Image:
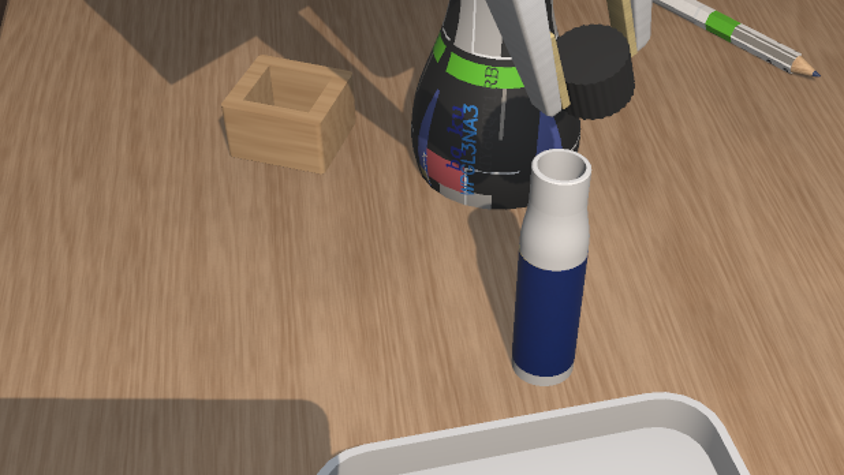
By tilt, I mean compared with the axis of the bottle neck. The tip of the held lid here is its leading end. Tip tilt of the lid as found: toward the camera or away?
As found, the tip is tilted 16° away from the camera.
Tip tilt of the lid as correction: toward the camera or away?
As correction, the tip should be tilted 16° toward the camera.
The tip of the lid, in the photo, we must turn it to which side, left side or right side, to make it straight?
left
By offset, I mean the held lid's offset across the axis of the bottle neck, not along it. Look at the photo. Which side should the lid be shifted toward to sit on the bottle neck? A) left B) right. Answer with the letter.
A
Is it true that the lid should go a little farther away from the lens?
No
